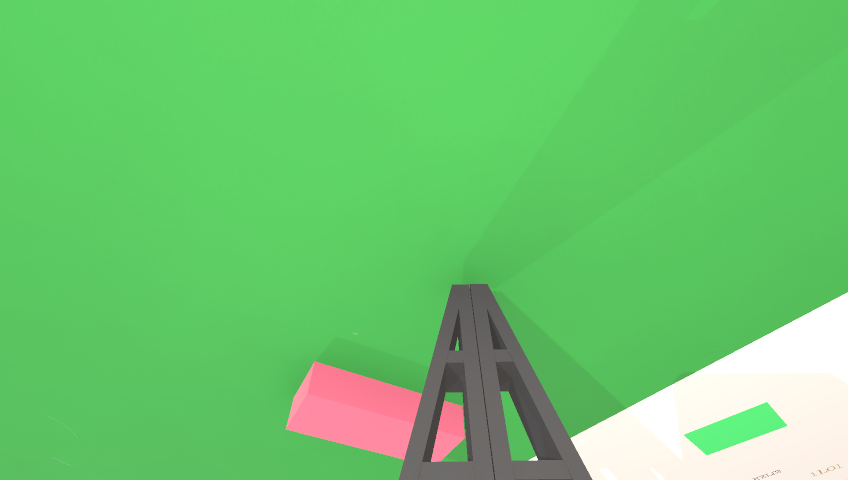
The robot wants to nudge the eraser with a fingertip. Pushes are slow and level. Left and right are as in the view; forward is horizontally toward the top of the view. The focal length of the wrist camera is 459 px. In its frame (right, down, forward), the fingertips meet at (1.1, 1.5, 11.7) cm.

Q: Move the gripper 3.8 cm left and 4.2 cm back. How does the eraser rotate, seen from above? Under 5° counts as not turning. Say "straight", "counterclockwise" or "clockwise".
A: counterclockwise
